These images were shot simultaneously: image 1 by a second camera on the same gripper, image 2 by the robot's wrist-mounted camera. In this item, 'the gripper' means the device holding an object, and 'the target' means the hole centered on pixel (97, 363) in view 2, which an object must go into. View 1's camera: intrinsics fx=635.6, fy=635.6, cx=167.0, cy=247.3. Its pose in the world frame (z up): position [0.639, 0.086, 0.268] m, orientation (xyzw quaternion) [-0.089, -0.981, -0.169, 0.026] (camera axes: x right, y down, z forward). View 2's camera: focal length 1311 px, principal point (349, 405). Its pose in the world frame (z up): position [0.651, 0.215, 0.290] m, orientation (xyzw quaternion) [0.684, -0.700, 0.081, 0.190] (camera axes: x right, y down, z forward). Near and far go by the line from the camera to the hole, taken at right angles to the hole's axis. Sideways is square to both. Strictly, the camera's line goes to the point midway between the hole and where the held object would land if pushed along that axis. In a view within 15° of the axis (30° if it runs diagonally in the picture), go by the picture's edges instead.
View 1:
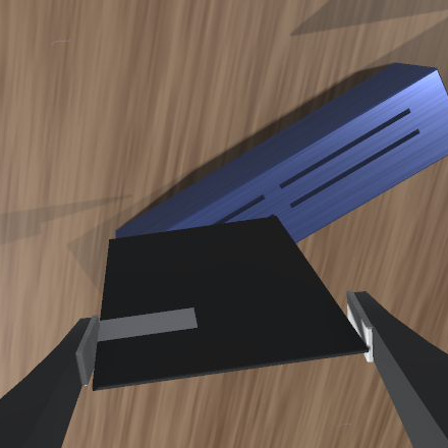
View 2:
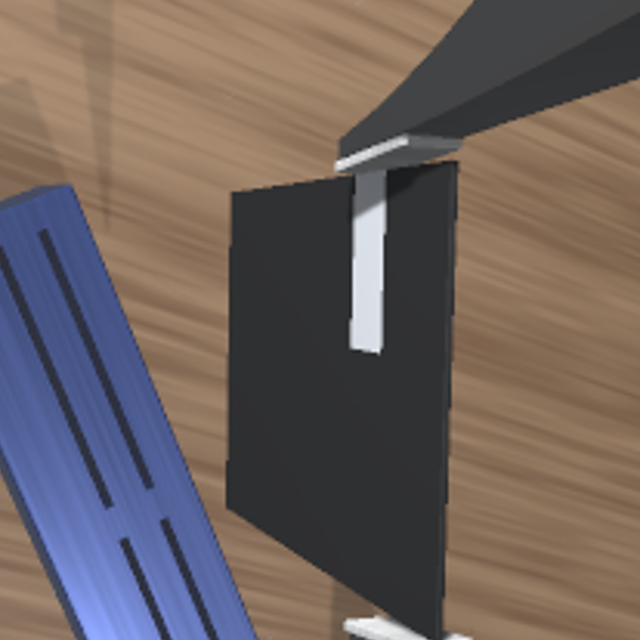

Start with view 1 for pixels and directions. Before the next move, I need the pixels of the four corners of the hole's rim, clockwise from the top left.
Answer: (140, 266), (262, 194), (264, 199), (143, 270)
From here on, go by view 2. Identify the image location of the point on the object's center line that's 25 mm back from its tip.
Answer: (275, 363)
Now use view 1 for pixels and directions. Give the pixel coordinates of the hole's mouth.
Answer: (201, 233)
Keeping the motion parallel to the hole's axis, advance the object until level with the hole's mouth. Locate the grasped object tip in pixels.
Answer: (180, 198)
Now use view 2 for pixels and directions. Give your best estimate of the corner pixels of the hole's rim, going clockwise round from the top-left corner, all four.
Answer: (37, 234), (47, 230), (154, 484), (145, 489)
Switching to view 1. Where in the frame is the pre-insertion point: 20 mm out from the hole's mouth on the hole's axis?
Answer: (209, 250)
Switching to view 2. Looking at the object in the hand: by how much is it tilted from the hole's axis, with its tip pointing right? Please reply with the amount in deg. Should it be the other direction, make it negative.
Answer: 0.8
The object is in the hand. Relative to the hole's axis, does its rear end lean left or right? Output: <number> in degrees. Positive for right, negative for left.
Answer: -0.8
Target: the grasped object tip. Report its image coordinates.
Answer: (230, 352)
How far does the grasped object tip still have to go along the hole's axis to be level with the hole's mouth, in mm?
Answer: 38 mm
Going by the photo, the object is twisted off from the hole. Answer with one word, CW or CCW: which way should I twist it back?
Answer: CCW
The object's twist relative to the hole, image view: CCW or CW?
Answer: CW
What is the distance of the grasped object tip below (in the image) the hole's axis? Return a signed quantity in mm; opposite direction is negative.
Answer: -6
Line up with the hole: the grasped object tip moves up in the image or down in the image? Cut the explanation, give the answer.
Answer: down
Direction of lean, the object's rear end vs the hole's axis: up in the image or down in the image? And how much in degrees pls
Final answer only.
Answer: 2.2° up
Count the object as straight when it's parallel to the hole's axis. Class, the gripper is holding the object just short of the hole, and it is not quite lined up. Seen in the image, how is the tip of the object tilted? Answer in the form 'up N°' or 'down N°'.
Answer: down 2.2°
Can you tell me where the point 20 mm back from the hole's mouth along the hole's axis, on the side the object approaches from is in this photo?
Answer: (120, 376)
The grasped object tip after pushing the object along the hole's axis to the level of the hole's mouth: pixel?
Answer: (173, 331)
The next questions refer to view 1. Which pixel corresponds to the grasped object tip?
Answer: (192, 228)
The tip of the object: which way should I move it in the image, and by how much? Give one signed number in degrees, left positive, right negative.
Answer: 2.3°
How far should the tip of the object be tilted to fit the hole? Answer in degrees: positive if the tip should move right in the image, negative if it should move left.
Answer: -2.3°
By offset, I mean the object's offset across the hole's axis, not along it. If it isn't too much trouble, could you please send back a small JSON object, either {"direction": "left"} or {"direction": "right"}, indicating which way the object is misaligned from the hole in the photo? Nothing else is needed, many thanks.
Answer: {"direction": "left"}
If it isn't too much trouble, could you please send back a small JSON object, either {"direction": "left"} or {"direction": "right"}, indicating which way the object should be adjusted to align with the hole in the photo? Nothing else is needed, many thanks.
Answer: {"direction": "right"}
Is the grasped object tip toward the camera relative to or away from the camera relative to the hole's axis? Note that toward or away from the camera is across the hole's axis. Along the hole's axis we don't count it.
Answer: toward
